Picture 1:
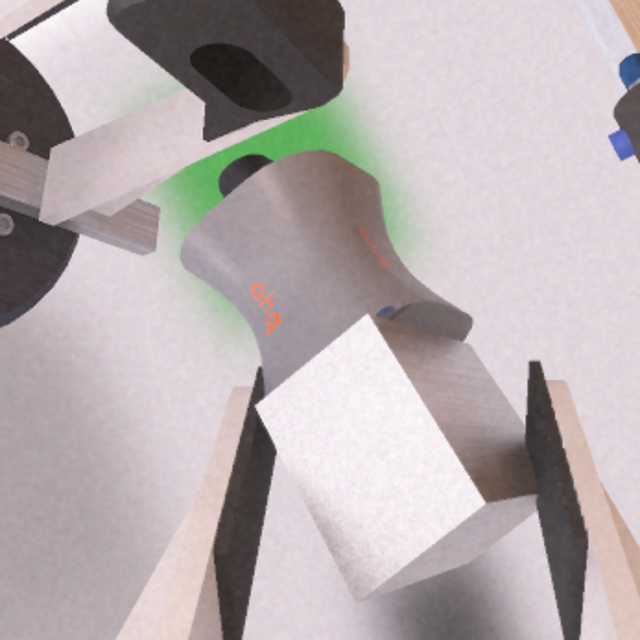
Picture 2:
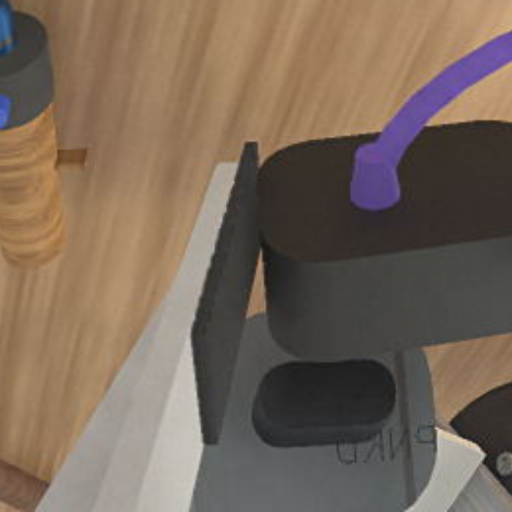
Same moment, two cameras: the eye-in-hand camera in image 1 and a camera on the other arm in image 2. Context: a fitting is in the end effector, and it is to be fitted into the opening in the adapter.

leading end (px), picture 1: (261, 181)
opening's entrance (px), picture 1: (243, 79)
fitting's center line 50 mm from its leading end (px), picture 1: (424, 452)
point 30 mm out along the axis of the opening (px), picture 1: (227, 252)
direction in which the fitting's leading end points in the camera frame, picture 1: [-0.53, -0.71, 0.47]
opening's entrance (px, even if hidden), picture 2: (377, 296)
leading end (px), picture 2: (329, 392)
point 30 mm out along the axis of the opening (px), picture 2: (382, 466)
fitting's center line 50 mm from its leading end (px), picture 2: (290, 473)
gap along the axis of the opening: 15.4 mm
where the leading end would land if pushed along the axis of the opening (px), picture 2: (325, 301)
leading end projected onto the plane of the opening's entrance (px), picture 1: (267, 99)
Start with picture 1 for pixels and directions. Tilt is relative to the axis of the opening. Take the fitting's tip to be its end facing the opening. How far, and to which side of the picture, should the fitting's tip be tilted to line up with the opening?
29° to the right
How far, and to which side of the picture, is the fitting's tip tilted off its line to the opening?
29° to the left
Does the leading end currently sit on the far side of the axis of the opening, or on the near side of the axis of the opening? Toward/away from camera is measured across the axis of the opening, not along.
far side
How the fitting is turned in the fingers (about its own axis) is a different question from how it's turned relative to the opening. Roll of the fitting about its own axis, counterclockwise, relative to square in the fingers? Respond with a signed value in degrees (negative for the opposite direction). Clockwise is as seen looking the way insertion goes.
28
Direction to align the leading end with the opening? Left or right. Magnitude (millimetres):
left, 4.2 mm
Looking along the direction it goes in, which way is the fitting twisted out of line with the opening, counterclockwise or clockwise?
It's twisted 3° counterclockwise out of line.
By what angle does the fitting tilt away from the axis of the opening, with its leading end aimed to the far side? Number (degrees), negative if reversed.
12
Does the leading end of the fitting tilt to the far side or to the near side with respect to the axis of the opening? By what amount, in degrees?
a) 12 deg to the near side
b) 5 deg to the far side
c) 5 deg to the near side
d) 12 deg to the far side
d
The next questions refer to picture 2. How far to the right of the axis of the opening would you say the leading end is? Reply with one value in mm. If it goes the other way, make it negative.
-6.9
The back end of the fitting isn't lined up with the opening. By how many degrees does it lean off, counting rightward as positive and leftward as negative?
-10°
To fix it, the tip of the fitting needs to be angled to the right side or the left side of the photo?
It needs to be angled to the left side.
